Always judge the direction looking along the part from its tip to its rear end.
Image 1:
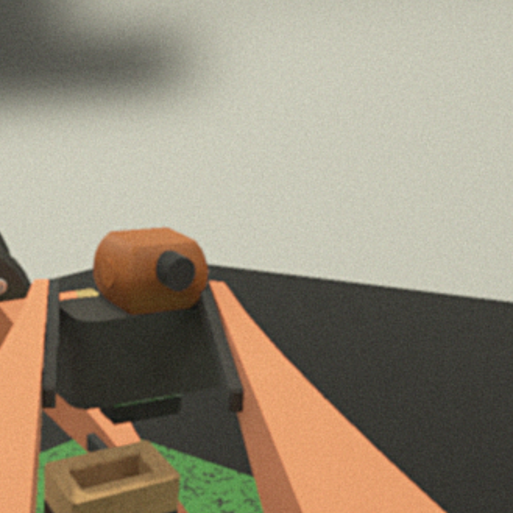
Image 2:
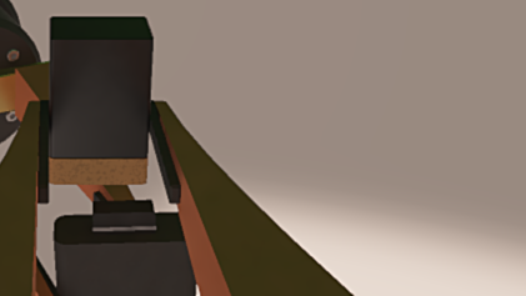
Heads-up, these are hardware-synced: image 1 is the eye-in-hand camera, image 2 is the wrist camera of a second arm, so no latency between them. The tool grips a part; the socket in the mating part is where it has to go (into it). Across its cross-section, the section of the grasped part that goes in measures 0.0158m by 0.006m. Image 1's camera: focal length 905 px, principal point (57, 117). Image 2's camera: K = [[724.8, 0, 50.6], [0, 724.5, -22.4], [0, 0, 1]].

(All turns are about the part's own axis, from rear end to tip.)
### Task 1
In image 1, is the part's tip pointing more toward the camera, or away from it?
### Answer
away
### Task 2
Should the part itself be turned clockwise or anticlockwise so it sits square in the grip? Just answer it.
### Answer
anticlockwise
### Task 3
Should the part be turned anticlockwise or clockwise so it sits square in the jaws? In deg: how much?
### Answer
27 deg anticlockwise
